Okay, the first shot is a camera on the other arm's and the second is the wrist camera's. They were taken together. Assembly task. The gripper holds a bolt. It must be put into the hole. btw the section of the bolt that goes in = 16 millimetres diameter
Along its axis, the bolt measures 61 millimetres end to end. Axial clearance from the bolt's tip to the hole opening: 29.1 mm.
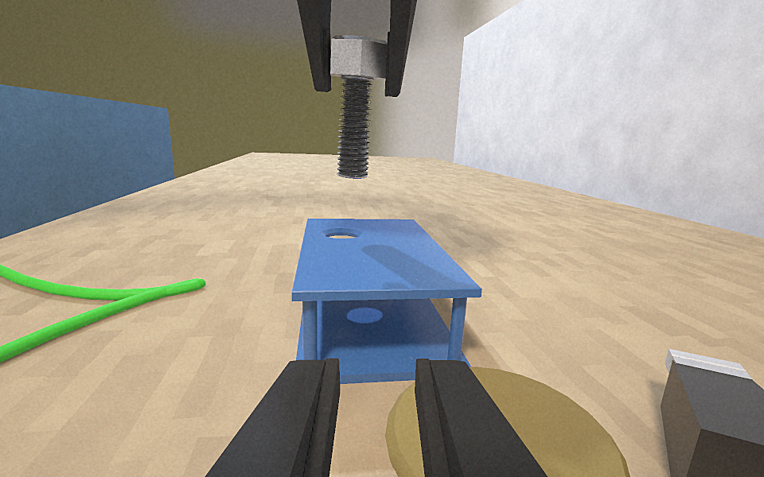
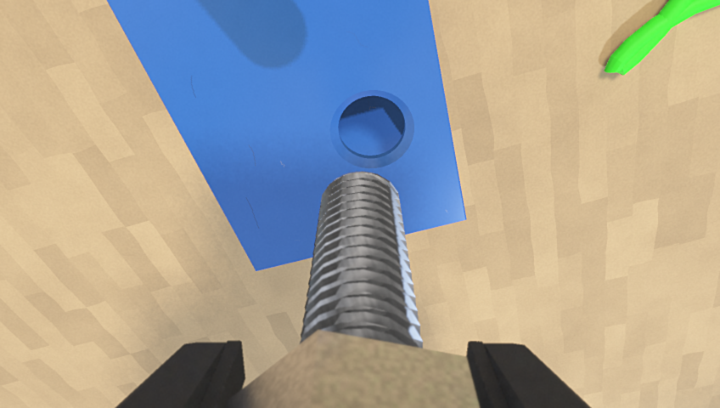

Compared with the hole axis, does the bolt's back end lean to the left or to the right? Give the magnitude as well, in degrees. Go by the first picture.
right, 2°
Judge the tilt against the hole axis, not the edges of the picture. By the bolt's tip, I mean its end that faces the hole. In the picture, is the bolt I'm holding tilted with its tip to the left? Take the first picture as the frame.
Yes
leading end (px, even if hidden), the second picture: (360,205)
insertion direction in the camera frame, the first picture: [-0.04, 0.96, 0.26]
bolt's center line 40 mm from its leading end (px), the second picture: (360,376)
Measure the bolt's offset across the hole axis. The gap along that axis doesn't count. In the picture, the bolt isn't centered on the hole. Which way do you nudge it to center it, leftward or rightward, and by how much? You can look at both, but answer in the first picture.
Leftward, 4.8 mm
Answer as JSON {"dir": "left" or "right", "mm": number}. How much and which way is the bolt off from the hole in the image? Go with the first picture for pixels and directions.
{"dir": "right", "mm": 4.8}
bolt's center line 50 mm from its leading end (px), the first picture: (357,67)
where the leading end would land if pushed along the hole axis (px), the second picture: (355,141)
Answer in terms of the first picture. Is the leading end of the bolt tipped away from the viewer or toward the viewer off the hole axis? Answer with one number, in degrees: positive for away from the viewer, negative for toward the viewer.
+4
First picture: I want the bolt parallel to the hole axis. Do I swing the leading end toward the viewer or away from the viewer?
toward
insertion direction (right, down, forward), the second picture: [-0.05, -0.55, 0.83]
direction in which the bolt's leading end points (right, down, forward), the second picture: [0.00, -0.51, 0.86]
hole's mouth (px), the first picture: (341,233)
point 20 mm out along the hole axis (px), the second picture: (378,170)
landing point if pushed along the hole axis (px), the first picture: (351,232)
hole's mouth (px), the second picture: (372,131)
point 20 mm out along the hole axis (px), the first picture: (342,194)
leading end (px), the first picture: (352,176)
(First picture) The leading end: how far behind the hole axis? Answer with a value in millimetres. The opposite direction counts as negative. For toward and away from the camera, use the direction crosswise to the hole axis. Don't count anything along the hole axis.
+1.6
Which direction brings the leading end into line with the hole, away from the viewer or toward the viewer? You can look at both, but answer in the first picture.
toward
